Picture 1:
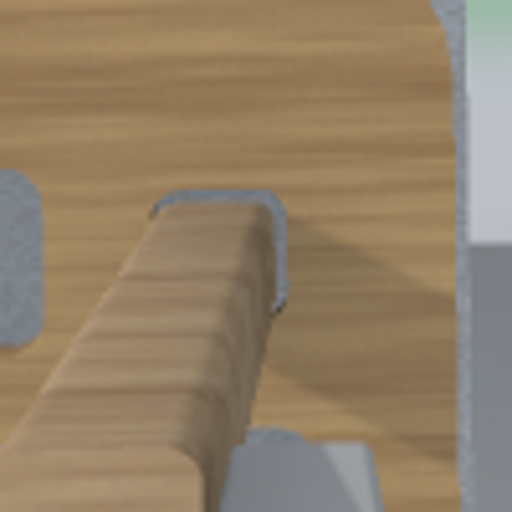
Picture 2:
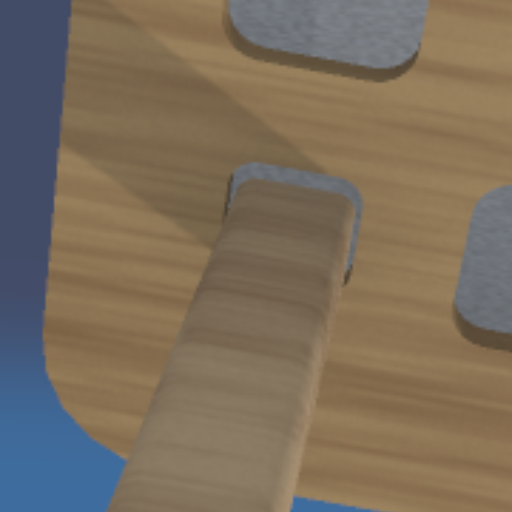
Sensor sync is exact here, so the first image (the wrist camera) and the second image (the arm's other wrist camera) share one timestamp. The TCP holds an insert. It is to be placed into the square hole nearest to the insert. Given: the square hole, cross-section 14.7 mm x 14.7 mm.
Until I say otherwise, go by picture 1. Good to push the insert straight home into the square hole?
Yes. It's lined up and straight, so push it straight in.
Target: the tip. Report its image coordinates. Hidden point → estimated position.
(215, 261)
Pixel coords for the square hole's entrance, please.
(219, 256)
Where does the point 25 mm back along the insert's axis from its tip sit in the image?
(188, 326)
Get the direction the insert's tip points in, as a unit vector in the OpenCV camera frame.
[-0.05, -0.03, 1.00]
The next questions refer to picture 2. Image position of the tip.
(290, 238)
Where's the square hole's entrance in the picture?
(290, 229)
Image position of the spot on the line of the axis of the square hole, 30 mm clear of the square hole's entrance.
(239, 390)
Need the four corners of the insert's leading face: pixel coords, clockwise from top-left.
(238, 174), (358, 196), (340, 300), (223, 278)
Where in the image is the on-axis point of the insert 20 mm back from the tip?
(258, 340)
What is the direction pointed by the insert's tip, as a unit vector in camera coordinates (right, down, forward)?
[0.05, -0.37, 0.93]
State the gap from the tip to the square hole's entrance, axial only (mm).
2
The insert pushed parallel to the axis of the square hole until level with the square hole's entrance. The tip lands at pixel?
(292, 229)
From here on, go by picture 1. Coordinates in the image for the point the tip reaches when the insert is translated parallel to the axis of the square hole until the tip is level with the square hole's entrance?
(217, 257)
